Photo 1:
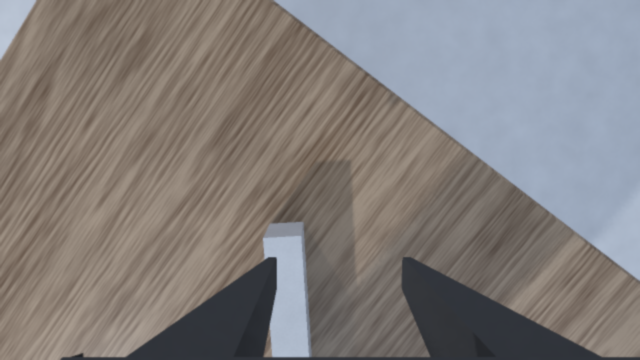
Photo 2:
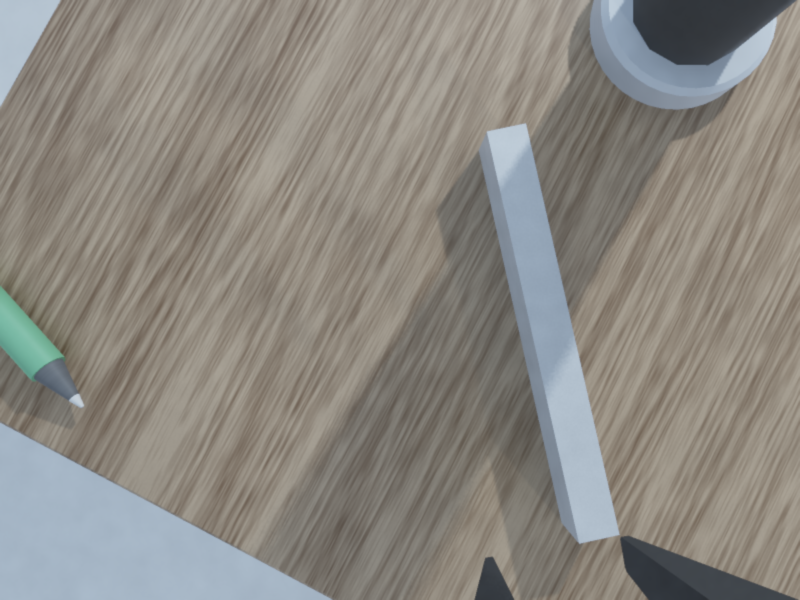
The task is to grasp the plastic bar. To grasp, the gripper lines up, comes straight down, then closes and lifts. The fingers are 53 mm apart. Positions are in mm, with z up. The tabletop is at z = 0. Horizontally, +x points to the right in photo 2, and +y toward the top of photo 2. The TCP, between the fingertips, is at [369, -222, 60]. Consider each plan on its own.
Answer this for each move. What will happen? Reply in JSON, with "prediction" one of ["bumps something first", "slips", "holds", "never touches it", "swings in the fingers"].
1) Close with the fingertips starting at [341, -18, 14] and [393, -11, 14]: {"prediction": "never touches it"}
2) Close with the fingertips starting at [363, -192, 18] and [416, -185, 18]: {"prediction": "holds"}
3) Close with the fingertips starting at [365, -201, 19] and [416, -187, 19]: {"prediction": "holds"}
